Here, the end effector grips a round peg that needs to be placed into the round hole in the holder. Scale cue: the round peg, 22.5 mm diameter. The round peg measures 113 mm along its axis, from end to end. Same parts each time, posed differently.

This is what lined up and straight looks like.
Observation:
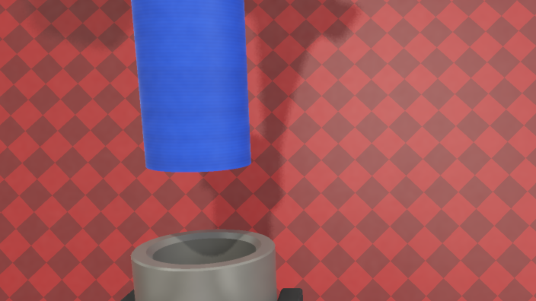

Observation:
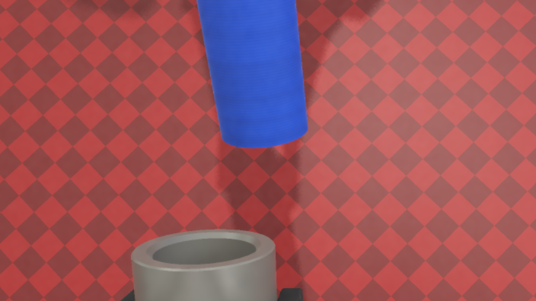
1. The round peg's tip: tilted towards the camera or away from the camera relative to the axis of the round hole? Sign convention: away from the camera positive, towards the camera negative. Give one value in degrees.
15
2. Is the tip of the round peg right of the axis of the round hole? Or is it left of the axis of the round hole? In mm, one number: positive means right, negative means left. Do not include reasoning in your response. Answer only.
15.7
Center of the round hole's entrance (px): [205, 246]
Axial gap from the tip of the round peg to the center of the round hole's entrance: 24.5 mm

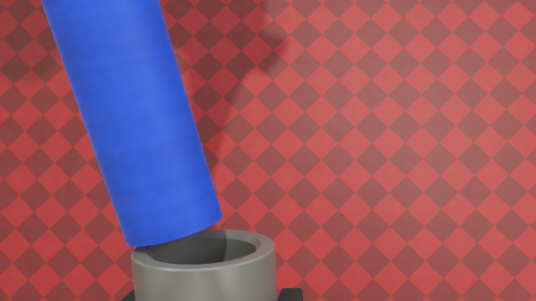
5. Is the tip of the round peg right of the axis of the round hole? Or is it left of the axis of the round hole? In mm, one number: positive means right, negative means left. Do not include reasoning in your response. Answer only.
-6.3
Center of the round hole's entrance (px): [205, 246]
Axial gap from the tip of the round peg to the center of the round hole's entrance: 3.4 mm

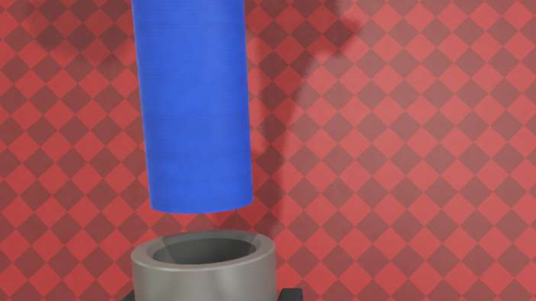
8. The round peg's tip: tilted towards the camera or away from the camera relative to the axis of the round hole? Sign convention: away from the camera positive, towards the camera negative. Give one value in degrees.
0
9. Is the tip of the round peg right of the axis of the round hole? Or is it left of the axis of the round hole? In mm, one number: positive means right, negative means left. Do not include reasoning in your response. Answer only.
0.2
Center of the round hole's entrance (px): [205, 246]
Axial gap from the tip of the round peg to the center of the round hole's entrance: 10.4 mm

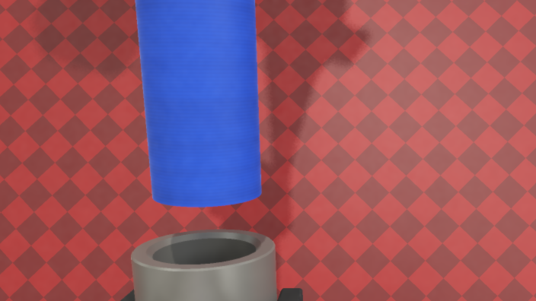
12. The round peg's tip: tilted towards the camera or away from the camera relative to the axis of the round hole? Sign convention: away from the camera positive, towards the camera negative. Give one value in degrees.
2
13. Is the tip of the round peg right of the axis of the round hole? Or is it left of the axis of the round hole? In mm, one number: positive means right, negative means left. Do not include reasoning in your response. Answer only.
1.4
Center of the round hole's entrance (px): [205, 246]
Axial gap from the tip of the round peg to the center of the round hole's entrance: 13.6 mm

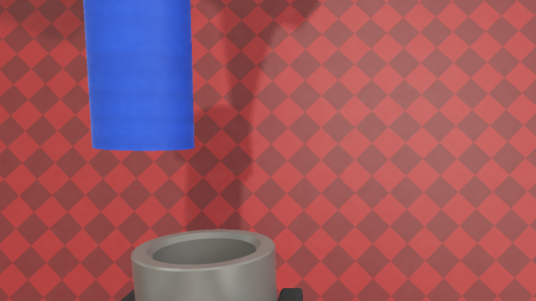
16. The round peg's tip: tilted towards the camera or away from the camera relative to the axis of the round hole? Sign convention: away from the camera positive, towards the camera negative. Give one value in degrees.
-3
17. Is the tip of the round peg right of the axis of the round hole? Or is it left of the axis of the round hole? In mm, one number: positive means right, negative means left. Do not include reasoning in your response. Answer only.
-11.6
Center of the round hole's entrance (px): [205, 246]
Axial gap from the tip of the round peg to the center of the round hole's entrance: 22.0 mm

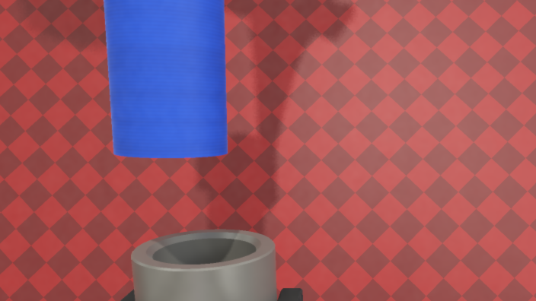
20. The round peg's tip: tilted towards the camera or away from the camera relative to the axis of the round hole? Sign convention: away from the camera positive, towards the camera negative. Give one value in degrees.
-2
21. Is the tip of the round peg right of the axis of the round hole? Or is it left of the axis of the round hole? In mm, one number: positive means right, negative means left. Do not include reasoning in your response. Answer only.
-5.5
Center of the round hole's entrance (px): [205, 246]
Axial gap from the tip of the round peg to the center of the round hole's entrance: 22.6 mm

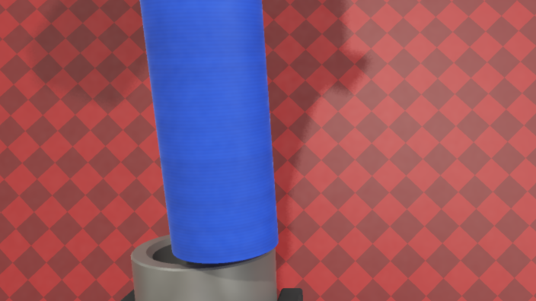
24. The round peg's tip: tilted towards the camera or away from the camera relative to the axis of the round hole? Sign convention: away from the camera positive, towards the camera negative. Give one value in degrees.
2
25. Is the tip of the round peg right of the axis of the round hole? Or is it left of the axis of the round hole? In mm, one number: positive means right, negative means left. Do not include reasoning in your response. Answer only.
4.6
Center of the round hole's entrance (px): [205, 246]
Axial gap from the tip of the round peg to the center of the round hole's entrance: 2.7 mm
